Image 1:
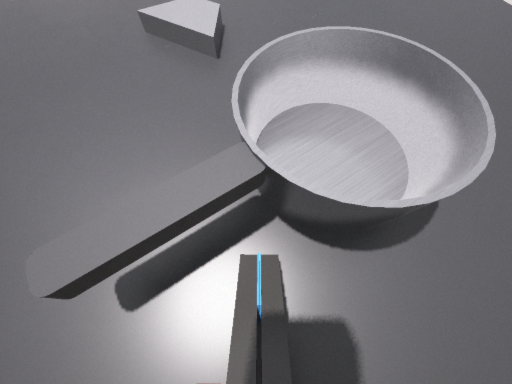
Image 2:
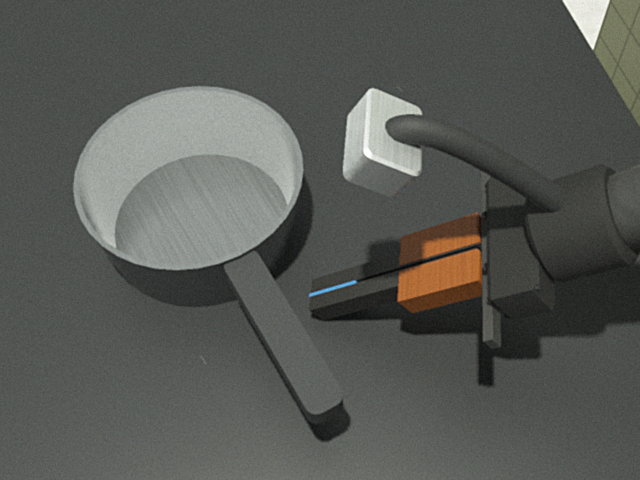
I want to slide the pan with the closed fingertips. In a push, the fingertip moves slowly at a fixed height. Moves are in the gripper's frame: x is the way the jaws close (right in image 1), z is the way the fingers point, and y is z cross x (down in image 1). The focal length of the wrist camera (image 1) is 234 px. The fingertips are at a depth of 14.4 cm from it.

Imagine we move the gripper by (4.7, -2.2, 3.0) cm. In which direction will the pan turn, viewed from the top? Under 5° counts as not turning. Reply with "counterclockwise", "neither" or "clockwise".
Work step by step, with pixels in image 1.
The push goes from (259, 262) to (328, 207).
In image 1, it goes mostly right.
The center of mass is at (330, 143). Projected to the push's height, it's at (324, 156).
The push's line passes below the center of mass.
Pushing right, below the center of mass, turns it counterclockwise.
Answer: counterclockwise
